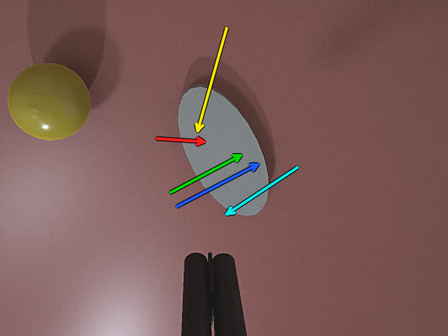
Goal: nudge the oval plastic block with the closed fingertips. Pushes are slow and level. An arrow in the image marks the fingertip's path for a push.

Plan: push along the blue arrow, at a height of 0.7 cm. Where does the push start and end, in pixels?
From (177, 206) to (257, 164)

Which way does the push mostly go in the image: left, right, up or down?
right

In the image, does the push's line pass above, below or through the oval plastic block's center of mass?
Below it

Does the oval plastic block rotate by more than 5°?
Yes
